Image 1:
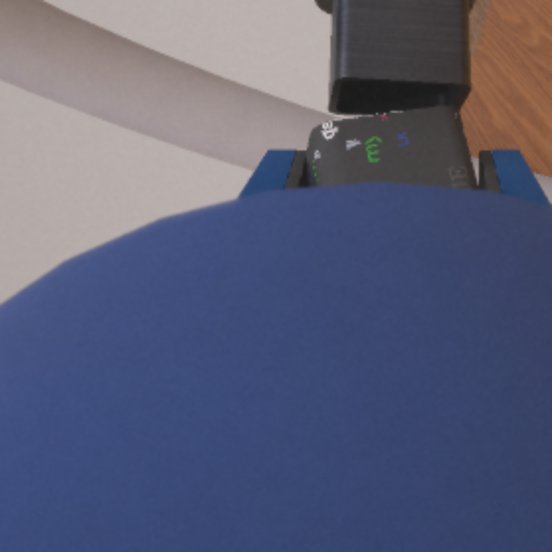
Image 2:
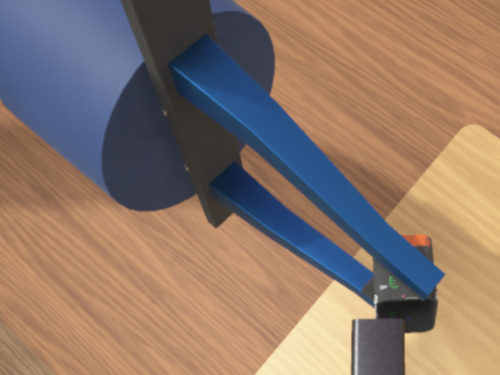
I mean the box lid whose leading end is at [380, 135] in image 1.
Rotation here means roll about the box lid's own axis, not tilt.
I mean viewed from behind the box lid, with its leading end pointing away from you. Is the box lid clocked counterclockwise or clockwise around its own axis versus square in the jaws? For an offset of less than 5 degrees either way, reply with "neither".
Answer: Clockwise
